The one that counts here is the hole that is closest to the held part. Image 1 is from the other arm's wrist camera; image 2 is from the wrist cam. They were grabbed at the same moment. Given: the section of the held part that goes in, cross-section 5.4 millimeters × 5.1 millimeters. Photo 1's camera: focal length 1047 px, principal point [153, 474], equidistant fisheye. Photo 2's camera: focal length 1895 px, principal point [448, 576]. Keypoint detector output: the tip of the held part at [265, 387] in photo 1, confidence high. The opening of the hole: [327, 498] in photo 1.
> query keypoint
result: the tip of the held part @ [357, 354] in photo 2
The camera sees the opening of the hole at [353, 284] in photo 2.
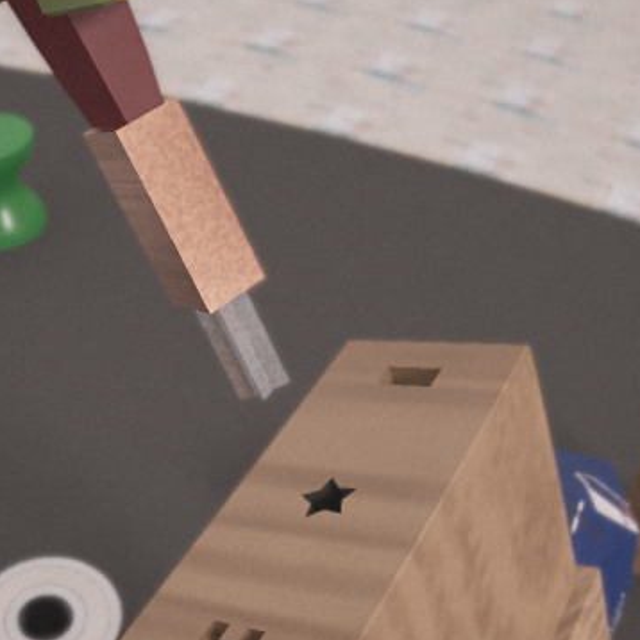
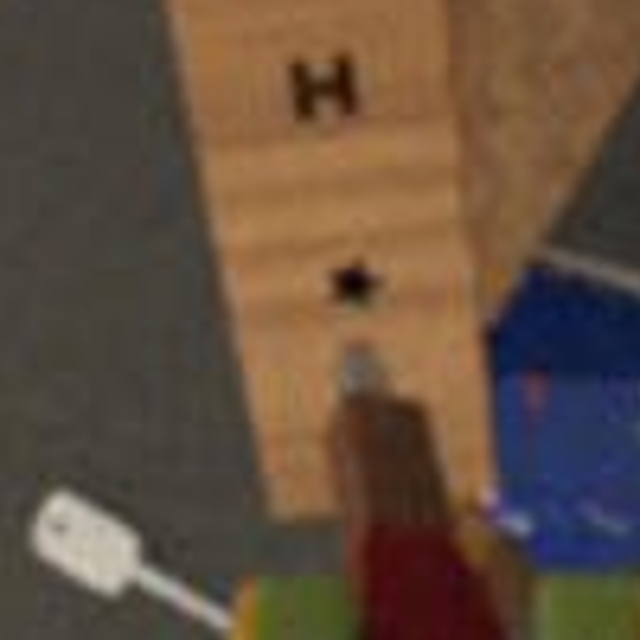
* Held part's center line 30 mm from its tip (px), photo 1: [129, 120]
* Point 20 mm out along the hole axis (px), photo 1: [268, 350]
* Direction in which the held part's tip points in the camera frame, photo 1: [0.45, 0.78, 0.45]
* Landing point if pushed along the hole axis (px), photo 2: [353, 266]
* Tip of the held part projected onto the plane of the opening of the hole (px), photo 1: [316, 511]
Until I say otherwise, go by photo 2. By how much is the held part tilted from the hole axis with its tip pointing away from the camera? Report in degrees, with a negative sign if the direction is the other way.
-1.1
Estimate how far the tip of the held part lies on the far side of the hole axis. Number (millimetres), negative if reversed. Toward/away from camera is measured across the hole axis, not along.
-2
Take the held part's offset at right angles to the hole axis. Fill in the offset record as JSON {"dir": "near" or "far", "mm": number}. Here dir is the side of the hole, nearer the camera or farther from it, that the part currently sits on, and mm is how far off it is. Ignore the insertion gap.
{"dir": "near", "mm": 2}
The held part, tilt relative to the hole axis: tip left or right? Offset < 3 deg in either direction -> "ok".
Left
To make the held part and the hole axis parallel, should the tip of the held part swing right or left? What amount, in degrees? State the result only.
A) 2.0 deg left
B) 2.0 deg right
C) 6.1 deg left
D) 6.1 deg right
D
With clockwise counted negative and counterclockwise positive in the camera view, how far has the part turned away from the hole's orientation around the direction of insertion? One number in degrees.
-24.0°
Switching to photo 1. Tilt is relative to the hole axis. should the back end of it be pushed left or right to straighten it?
right
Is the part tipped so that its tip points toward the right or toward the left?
Its tip points toward the right.
